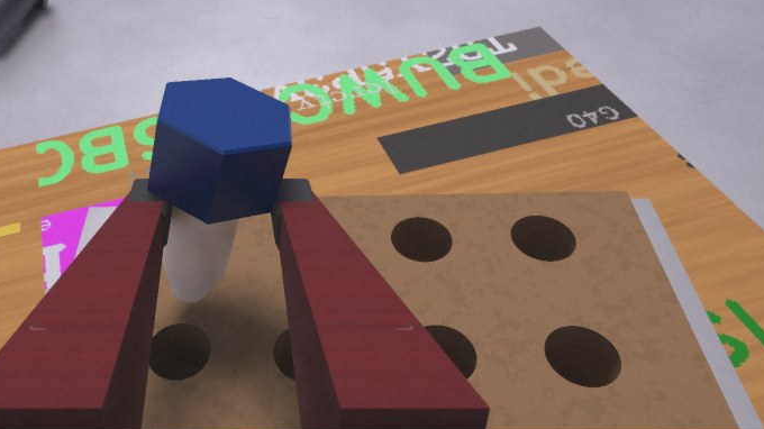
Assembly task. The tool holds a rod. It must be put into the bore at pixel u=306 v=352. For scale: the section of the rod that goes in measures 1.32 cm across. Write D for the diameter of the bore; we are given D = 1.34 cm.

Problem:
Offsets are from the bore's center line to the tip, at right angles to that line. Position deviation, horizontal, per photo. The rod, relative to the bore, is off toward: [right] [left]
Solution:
Left
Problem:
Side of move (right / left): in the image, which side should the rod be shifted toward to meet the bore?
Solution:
Right
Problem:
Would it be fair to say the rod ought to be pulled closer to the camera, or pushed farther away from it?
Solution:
pulled
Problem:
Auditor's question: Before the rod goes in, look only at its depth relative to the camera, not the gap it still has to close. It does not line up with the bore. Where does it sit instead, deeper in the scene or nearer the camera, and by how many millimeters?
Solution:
Deeper in the scene, 14.6 mm
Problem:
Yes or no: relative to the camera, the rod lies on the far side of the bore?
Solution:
Yes
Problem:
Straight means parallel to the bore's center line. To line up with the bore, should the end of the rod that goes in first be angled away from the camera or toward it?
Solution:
away
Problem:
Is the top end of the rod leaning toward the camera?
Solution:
No
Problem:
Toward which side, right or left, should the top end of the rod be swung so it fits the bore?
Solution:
left
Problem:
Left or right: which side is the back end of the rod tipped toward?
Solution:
Right
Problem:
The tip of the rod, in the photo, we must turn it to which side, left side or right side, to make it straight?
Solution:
right
